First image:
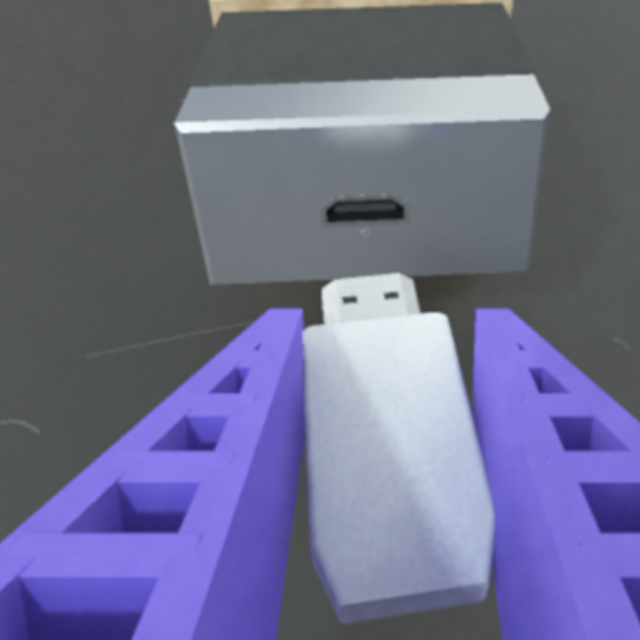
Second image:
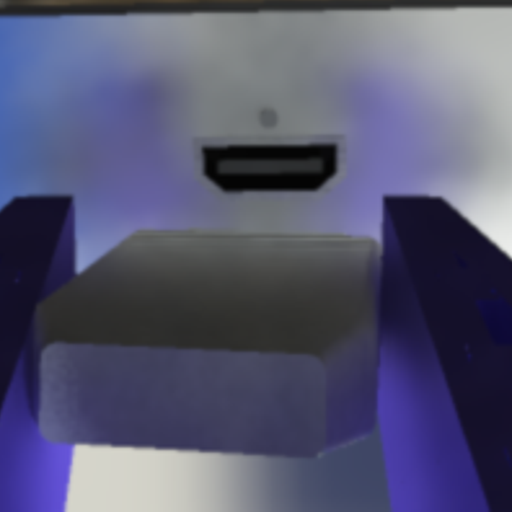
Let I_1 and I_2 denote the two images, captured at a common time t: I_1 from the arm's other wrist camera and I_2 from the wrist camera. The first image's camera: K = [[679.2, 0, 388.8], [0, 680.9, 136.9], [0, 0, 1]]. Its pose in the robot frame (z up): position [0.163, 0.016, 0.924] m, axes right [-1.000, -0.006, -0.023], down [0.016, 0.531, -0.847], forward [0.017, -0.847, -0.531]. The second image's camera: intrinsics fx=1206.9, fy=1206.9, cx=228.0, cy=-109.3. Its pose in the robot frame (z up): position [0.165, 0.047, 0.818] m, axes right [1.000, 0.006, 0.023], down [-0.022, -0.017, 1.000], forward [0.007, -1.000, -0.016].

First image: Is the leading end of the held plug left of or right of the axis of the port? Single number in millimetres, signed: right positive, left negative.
0.3
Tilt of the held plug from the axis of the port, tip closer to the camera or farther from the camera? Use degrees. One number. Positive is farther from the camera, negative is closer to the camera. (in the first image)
-6
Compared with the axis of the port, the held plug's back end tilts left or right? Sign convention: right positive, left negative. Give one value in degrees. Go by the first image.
6
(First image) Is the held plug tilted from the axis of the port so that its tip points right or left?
left
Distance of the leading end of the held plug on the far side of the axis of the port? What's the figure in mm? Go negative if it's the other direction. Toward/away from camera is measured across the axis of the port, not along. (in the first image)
-3.0
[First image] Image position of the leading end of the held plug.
(367, 285)
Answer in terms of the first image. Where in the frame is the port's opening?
(365, 210)
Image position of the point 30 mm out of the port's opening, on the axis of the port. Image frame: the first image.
(366, 337)
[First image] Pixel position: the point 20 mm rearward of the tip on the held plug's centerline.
(384, 403)
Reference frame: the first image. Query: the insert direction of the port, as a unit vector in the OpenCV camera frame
[-0.04, -0.53, 0.85]
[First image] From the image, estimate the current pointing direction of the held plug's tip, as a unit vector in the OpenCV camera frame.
[-0.14, -0.61, 0.78]
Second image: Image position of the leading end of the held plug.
(266, 255)
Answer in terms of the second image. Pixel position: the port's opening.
(269, 168)
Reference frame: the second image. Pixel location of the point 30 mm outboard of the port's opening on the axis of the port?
(269, 245)
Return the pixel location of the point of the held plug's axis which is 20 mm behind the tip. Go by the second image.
(236, 305)
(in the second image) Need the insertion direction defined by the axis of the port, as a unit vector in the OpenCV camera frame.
[0.04, 0.02, 1.00]
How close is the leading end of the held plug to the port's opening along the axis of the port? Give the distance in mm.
22.4 mm
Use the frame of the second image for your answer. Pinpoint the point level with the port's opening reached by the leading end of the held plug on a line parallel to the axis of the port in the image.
(267, 196)
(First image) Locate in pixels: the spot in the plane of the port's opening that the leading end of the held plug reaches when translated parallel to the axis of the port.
(366, 197)
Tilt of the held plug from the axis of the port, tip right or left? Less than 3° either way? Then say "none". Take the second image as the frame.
right
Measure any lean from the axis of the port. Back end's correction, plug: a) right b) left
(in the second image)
a
